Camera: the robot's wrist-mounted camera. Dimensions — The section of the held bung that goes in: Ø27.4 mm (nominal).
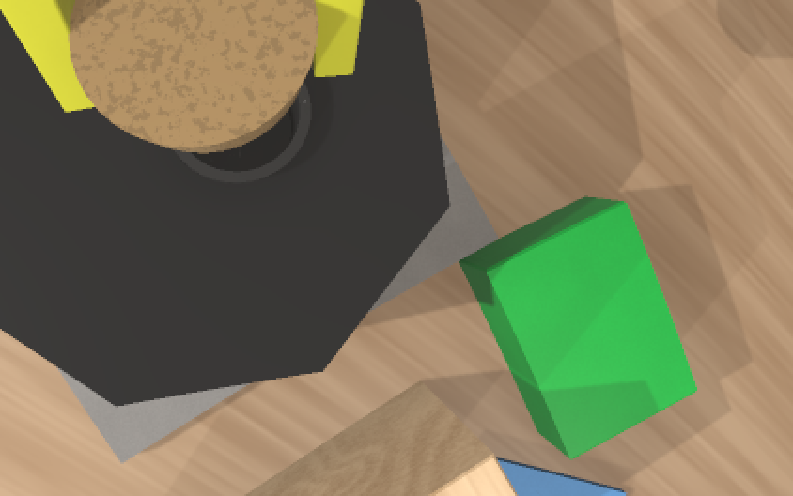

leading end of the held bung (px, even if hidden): (213, 76)
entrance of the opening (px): (237, 111)
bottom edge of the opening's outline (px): (237, 171)
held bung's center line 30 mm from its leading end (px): (195, 35)
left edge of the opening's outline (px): (174, 113)
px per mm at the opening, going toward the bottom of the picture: 4.3
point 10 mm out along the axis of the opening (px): (236, 105)
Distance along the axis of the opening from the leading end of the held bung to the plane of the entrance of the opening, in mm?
Hard to tell from nearly end-on: probably 60 to 82 mm. A side view would help.
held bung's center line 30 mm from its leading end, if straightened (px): (207, 34)
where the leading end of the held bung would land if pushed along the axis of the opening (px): (222, 128)
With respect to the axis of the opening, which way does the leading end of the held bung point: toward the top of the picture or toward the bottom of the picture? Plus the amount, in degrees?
0°
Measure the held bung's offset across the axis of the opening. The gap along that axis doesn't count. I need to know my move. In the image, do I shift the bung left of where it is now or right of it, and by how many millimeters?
Right of it, 3 mm
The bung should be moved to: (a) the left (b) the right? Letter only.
b
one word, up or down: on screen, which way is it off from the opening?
down
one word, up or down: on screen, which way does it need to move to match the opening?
up
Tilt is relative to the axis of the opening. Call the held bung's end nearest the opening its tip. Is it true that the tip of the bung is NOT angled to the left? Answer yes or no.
yes
